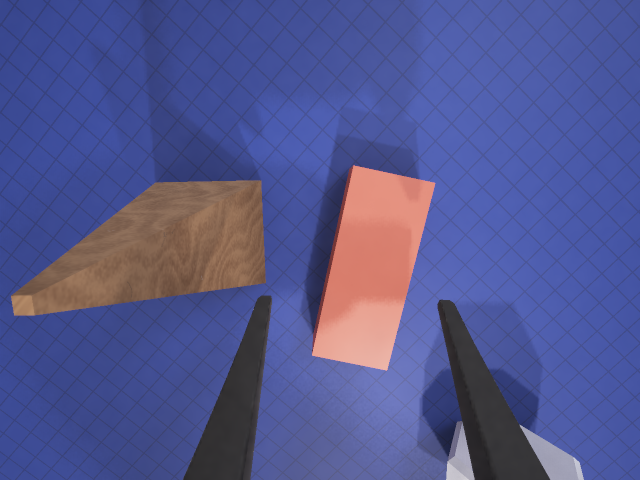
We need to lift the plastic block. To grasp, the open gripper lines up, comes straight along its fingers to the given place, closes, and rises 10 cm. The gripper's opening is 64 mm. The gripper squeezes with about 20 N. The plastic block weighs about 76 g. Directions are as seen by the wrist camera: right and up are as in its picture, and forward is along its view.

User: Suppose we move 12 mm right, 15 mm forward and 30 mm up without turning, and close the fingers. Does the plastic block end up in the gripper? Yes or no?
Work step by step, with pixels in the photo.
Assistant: Open fingertips: (304, 222) and (454, 225)
Their height above the table: 35 mm
Way in: clear.
Between the pads: nothing. They close 13 mm short of it.
Answer: No

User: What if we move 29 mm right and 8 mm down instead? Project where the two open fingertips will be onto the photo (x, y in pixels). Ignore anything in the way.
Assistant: (348, 318) and (515, 322)

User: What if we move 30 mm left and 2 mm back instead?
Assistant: (193, 299) and (361, 303)

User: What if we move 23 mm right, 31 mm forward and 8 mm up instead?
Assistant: (329, 270) and (463, 273)

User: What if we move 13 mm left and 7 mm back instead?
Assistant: (234, 301) and (409, 305)

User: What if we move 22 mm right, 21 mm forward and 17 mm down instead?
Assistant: (327, 327) and (470, 330)

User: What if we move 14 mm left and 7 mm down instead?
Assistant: (234, 315) and (401, 319)

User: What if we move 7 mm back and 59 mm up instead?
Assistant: (268, 138) and (445, 142)

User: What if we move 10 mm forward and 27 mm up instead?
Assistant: (275, 229) and (429, 233)
